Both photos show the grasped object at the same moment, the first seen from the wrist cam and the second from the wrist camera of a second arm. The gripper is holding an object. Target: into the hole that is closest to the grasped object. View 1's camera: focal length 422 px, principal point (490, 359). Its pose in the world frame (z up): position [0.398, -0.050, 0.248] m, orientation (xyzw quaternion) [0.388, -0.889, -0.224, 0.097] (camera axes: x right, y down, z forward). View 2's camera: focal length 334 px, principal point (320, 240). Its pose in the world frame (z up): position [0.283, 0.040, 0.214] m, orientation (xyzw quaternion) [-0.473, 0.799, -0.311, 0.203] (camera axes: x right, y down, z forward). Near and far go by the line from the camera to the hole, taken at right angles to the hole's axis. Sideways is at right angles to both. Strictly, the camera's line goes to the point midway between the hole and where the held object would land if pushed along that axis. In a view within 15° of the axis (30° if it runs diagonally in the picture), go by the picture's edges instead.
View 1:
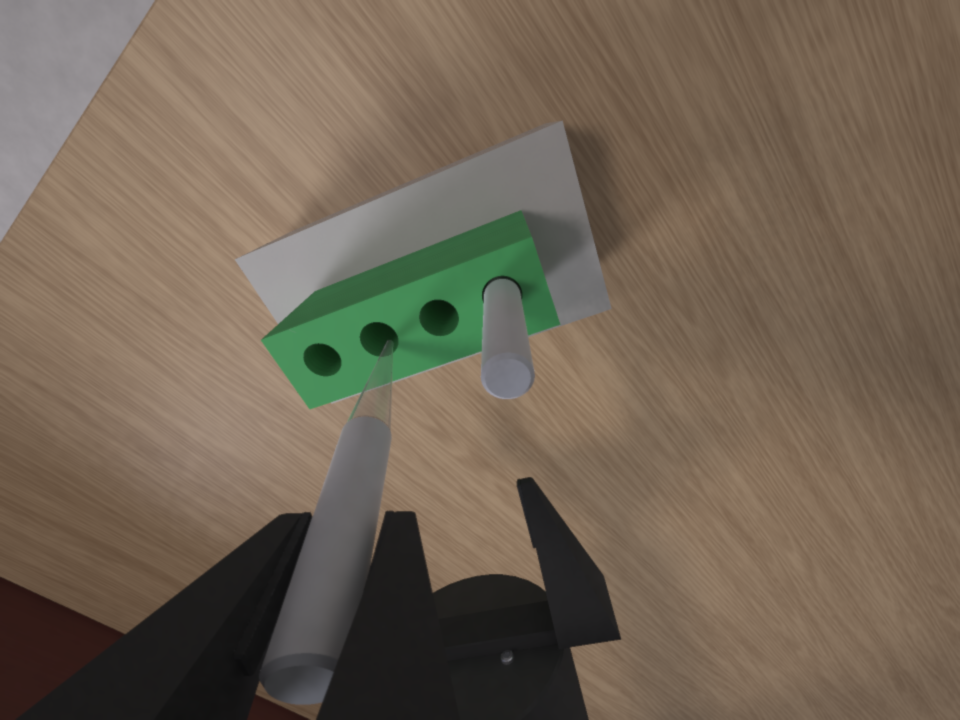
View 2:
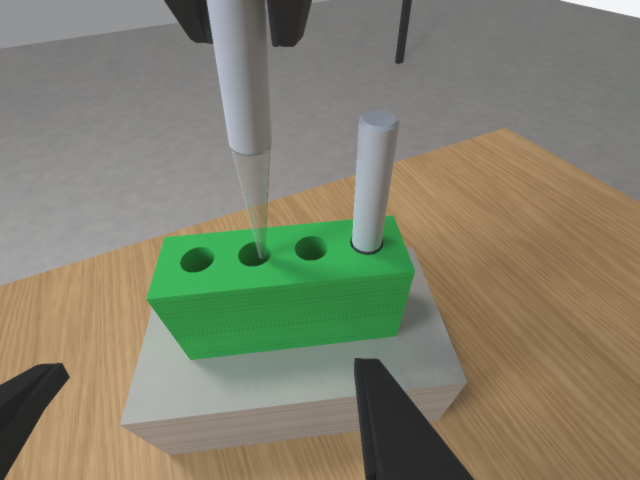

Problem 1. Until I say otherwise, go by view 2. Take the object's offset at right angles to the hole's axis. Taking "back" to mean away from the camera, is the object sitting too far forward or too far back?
too far forward

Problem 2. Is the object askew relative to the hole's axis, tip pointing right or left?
left

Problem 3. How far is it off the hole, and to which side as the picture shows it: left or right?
3 mm to the right

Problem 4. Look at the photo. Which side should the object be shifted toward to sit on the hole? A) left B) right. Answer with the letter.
A

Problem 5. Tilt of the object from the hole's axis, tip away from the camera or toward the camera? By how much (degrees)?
3° away

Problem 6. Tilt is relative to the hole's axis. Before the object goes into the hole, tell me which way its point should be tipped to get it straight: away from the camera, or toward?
Toward
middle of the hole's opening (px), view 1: (379, 339)
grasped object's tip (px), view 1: (390, 342)
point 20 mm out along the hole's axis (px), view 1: (364, 367)
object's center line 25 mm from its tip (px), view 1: (381, 378)
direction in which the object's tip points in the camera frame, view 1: [-0.10, -0.47, 0.88]
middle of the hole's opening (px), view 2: (254, 253)
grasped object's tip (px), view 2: (262, 256)
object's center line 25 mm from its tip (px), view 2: (257, 212)
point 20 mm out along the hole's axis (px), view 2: (245, 217)
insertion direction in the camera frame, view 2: [0.03, 0.69, 0.72]
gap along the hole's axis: 0 mm
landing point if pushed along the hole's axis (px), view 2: (262, 257)
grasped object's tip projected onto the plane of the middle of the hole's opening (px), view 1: (390, 342)
